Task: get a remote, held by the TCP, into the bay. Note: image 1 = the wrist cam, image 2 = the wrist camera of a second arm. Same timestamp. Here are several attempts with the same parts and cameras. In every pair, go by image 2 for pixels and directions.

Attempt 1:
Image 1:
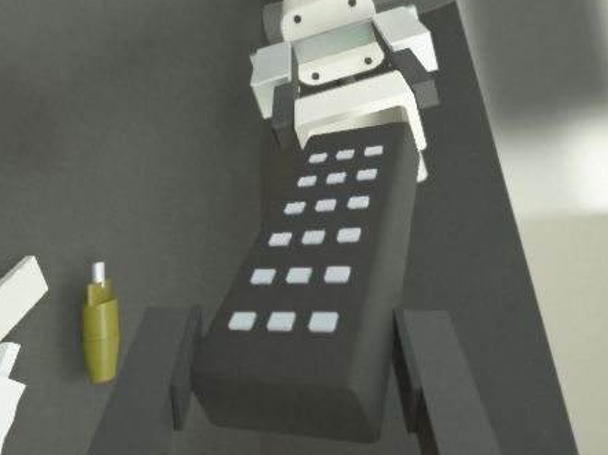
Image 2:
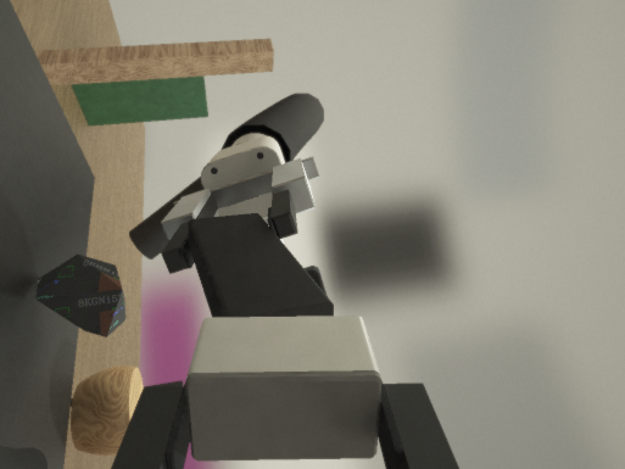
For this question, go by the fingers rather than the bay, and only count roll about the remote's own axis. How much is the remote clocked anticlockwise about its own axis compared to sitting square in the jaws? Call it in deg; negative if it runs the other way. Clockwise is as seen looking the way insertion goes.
+21

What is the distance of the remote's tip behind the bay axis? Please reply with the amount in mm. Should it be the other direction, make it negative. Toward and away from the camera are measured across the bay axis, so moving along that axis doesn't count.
+3.6
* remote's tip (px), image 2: [282, 333]
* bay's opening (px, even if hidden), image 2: [283, 352]

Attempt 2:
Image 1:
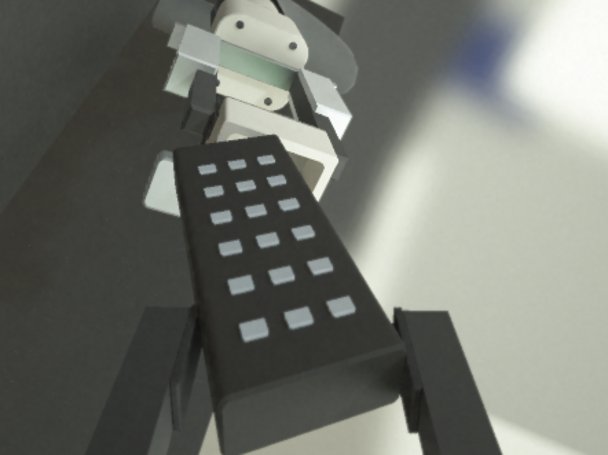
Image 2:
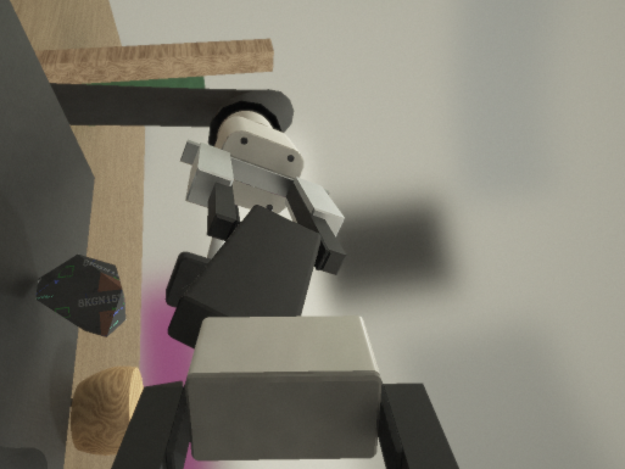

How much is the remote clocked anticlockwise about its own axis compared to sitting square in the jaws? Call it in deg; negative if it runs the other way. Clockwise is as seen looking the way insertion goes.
0

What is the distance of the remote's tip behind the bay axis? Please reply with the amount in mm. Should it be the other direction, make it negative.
+1.5
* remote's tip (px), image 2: [227, 343]
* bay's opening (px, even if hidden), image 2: [283, 352]
